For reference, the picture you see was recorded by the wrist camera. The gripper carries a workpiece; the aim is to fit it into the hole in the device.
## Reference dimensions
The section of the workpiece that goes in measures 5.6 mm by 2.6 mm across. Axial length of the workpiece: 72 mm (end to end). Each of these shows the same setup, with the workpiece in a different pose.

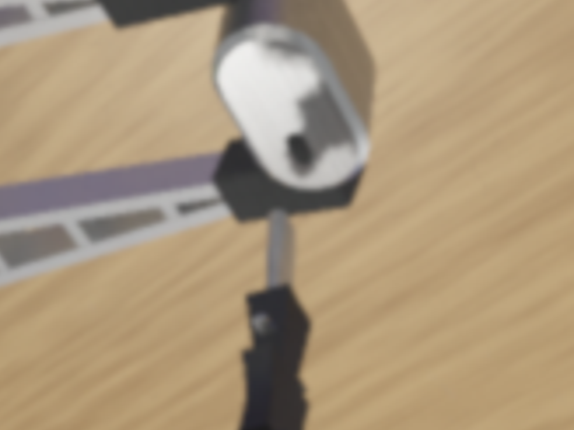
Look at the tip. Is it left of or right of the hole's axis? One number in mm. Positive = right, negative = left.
-0.8
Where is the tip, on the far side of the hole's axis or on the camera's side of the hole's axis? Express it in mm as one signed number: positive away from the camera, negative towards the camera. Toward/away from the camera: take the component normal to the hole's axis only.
+6.5
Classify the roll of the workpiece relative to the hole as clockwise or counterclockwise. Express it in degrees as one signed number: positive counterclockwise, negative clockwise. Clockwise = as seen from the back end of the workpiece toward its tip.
-4
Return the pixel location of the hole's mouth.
[299, 149]
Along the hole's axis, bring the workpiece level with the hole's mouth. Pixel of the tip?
[287, 185]
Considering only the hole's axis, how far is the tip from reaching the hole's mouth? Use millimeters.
7.8 mm

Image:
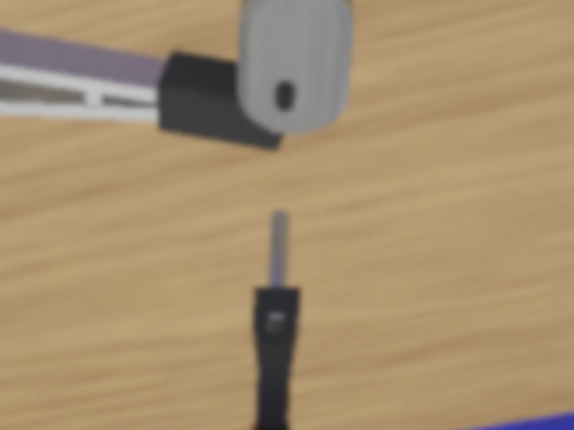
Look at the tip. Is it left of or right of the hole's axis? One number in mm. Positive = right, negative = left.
0.0
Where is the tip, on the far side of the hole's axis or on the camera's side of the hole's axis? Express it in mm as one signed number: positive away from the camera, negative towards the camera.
0.0
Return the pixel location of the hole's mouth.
[285, 96]
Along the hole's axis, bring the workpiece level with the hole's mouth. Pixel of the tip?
[285, 96]
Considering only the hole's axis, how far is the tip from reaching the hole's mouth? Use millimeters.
25.1 mm

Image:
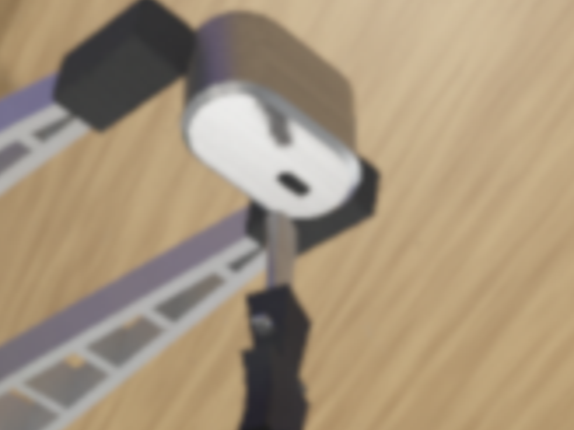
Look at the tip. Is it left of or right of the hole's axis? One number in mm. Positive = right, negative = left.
-1.6
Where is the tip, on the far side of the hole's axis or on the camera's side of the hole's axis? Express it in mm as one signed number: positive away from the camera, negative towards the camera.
-2.9
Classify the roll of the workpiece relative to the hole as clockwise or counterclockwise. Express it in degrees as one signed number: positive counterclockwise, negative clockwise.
-24
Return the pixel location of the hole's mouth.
[293, 183]
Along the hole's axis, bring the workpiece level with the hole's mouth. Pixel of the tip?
[281, 168]
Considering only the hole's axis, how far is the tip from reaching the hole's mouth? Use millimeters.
11.1 mm

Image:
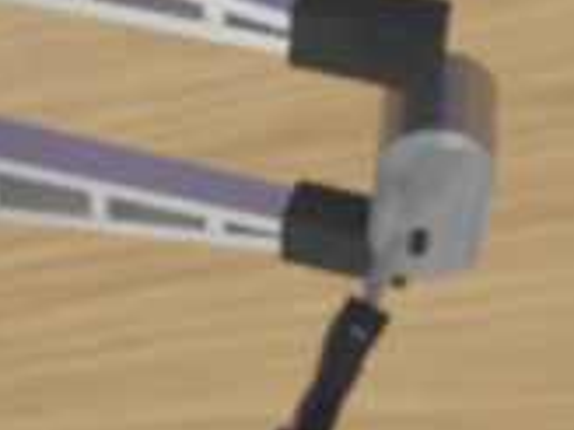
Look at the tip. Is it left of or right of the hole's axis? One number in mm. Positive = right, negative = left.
-3.0
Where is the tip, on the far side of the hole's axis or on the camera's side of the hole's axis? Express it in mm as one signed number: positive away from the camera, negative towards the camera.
-4.9
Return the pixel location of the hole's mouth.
[418, 242]
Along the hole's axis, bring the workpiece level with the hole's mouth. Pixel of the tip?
[397, 216]
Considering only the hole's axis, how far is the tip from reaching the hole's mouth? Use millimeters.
5.0 mm

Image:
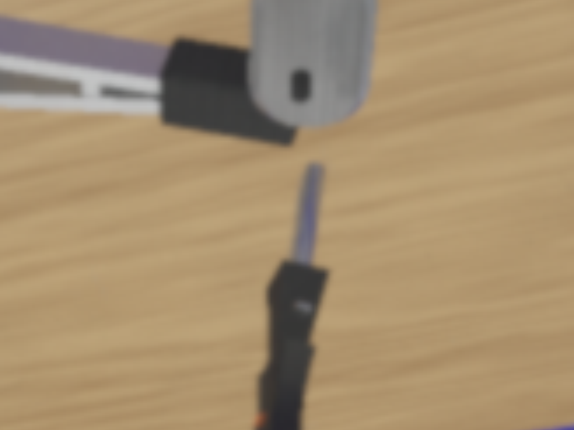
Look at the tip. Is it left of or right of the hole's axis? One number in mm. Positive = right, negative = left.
+1.9
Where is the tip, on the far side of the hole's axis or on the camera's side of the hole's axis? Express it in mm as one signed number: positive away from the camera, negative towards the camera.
+3.9
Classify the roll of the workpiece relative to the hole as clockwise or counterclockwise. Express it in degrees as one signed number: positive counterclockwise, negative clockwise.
-14
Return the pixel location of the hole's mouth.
[300, 86]
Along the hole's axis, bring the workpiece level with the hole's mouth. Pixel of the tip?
[314, 109]
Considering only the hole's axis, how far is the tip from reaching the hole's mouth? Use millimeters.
11.9 mm

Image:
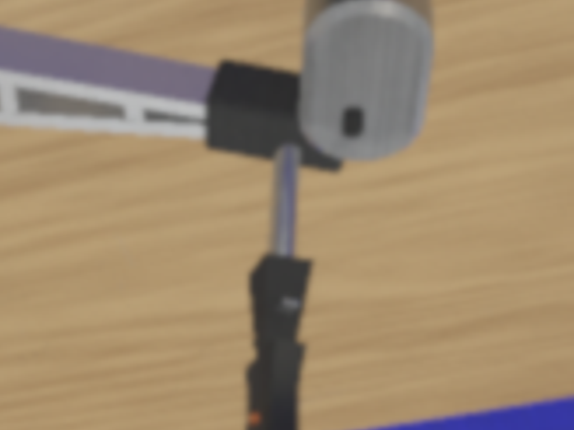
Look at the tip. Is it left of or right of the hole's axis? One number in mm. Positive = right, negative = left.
-8.1
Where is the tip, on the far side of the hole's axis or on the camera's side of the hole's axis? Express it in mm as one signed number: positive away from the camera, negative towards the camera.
0.0
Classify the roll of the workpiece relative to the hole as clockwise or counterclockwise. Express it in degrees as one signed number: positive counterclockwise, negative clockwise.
-15
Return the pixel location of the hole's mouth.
[352, 122]
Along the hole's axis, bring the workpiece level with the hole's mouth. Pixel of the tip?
[288, 121]
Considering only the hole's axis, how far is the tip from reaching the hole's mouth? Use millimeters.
5.6 mm

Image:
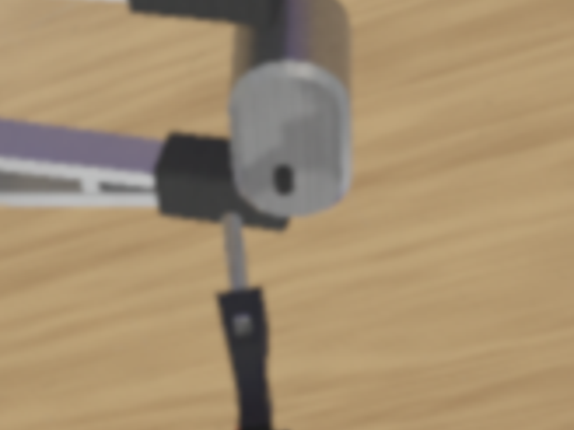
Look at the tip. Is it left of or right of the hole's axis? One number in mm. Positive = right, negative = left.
-6.6
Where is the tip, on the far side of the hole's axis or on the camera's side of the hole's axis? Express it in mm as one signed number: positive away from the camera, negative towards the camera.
+3.4
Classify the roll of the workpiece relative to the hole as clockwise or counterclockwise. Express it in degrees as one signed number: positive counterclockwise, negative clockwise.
+3
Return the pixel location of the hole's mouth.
[283, 180]
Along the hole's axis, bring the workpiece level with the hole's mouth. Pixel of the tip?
[234, 195]
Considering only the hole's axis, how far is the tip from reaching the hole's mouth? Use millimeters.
5.9 mm
